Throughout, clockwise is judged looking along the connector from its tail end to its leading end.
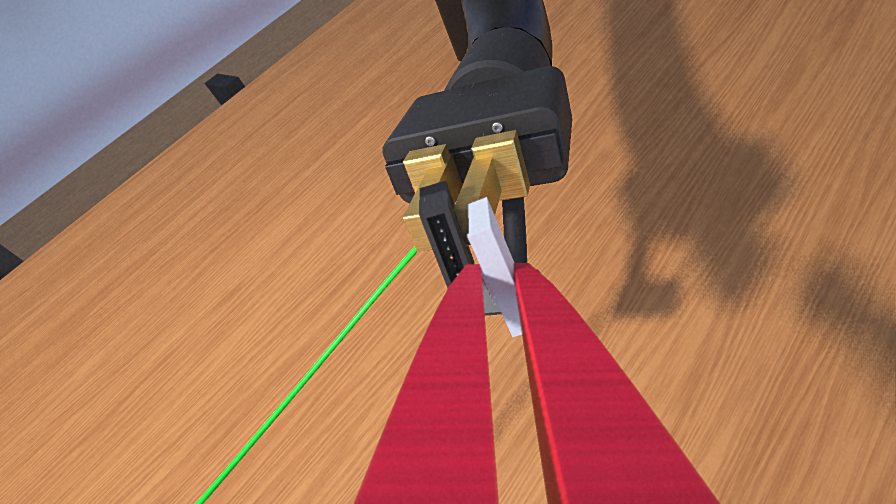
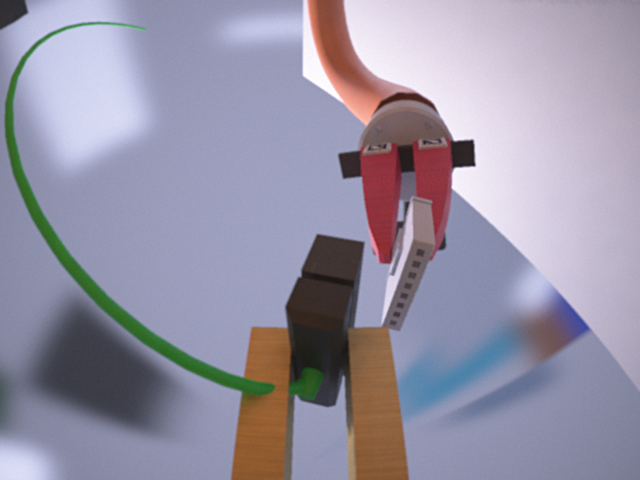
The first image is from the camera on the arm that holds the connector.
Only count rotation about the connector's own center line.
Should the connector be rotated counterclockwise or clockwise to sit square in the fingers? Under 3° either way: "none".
Clockwise
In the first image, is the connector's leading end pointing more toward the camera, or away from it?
Away
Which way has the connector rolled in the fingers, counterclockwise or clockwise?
Counterclockwise
